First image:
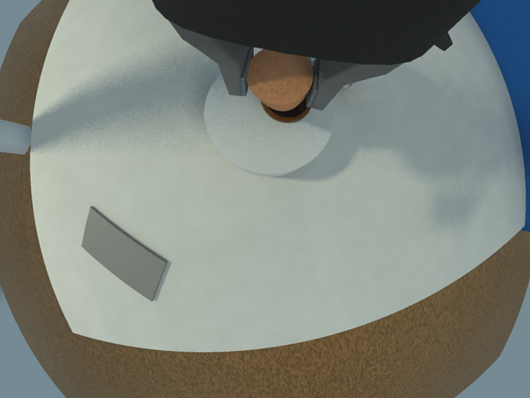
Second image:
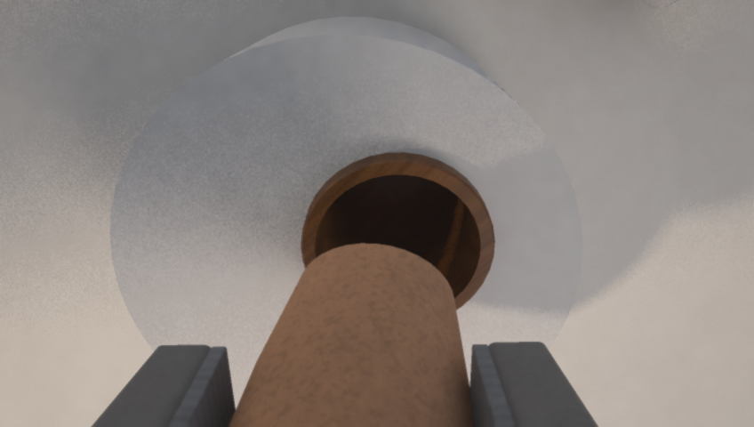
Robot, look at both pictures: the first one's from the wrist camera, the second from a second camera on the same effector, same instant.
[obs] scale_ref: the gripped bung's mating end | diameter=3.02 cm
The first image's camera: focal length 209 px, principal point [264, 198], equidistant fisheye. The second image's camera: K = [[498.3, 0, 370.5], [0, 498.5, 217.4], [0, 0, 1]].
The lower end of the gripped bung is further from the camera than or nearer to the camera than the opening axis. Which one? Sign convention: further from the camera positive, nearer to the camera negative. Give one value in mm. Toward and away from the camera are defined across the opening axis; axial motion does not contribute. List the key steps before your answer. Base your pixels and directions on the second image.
The second image: leading end at [375, 302], opening at [397, 251]
The first image: leading end at [282, 91], opening at [287, 97]
Let g be the gap along the axis, d the offset away from the second image's camera, and s the offset to the right in the second image
s ≈ -4.0 mm
In the second image it looks 8.2 mm out along the axis: 0.5 g + 0.86 d + 0.04 s = 8.2
In the first image it looks 2.8 mm out along the axis: 0.44 g - 0.89 d + 0.1 s = 2.8
Solving: g = 12.4 mm, d = 2.5 mm
=> 2.5
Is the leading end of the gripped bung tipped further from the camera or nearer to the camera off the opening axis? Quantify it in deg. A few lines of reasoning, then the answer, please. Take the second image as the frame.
If it were straight, the gripped bung would be seen about 36° from end-on
It's seen about 48° from end-on
Its back end leans 48 - 36 = 12° further from the camera, so its leading end points nearer to the camera
=> nearer, 12°
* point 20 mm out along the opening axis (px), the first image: [291, 83]
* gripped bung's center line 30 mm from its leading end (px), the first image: [280, 76]
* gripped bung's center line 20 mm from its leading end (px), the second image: [357, 414]
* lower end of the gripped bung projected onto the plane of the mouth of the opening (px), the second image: [376, 263]
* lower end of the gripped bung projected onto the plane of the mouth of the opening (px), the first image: [280, 99]
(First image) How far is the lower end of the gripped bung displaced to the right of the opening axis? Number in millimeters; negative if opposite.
-3.8
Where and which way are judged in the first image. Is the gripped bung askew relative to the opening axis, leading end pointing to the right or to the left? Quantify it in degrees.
right, 5°
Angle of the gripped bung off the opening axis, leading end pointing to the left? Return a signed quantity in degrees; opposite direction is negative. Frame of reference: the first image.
-5
